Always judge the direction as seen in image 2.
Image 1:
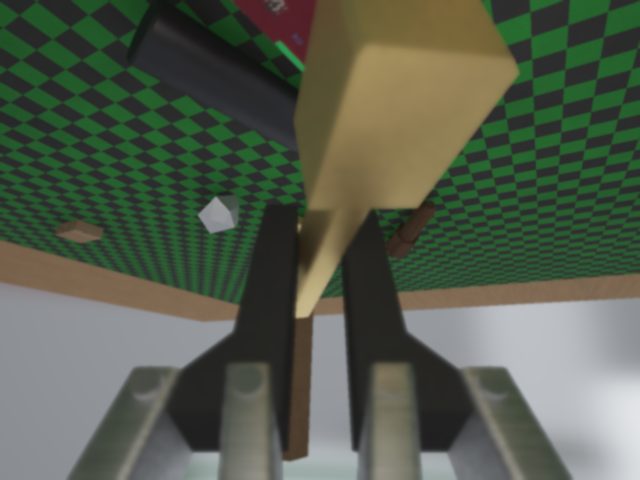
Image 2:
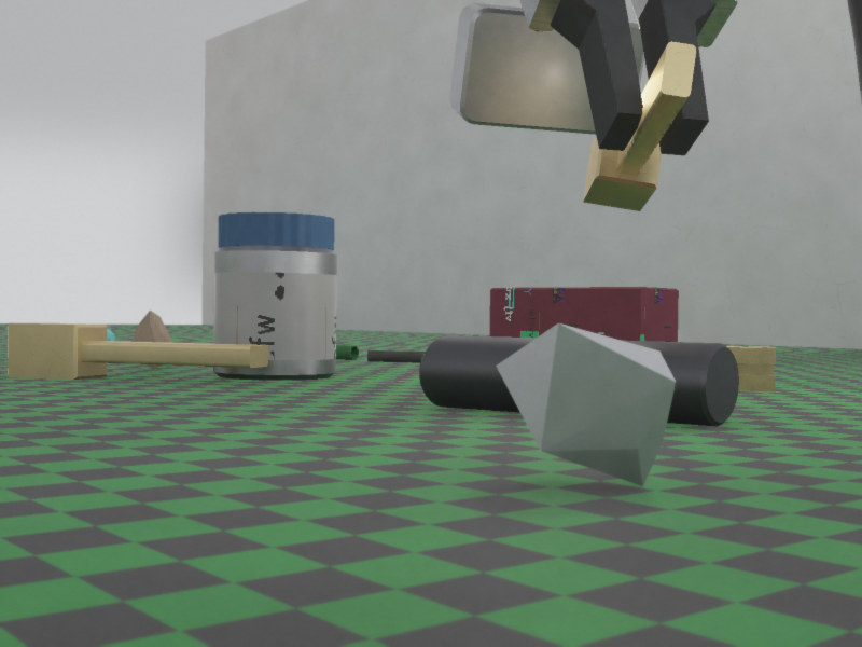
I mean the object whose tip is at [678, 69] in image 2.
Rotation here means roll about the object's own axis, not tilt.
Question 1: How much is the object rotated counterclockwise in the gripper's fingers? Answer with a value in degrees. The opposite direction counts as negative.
-8.8
